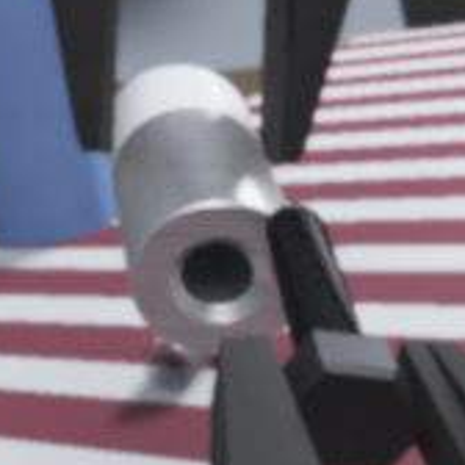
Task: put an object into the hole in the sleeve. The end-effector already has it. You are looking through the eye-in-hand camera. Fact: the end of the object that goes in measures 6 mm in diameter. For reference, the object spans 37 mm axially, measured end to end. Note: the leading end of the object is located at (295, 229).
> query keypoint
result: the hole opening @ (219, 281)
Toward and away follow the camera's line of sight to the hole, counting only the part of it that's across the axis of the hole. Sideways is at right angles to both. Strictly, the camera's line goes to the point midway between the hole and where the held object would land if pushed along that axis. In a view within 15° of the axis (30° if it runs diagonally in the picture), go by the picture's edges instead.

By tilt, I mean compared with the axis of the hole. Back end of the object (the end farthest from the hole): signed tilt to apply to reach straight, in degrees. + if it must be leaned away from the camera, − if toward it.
9°
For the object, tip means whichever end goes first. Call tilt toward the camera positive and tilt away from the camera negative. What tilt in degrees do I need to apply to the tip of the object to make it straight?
+9°
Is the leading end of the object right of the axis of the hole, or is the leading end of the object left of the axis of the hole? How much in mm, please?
Right, 9 mm
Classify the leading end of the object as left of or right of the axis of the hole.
Right
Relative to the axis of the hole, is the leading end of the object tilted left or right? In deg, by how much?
Right, 3°
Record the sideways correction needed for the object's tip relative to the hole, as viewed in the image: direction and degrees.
Left, 3°
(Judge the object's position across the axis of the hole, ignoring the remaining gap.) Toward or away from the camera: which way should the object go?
Away from the camera
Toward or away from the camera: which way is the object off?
Toward the camera
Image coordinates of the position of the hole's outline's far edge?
(229, 310)
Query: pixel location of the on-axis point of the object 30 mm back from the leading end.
(339, 378)
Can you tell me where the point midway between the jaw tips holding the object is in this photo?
(328, 361)
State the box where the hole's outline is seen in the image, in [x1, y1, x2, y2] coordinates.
[182, 249, 256, 312]
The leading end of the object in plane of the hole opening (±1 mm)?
Yes
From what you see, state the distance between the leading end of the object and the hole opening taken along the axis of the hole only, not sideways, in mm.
1 mm
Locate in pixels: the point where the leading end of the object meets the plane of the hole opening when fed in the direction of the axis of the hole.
(293, 226)
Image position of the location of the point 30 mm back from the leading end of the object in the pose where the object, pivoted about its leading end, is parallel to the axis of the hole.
(374, 421)
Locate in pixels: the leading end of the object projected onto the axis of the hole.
(219, 284)
